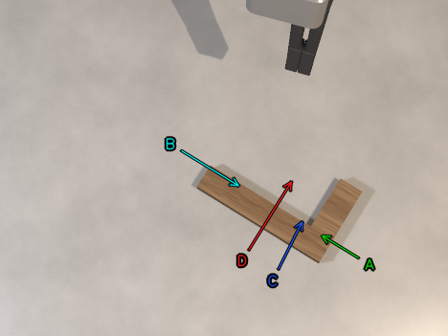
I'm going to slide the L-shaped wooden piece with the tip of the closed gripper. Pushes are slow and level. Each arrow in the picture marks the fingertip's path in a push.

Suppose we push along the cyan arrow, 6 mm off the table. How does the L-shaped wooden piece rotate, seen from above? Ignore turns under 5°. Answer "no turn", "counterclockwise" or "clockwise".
no turn

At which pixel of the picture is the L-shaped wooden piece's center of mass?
(284, 213)

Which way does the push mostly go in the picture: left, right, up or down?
right

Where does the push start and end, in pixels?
From (181, 150) to (238, 185)
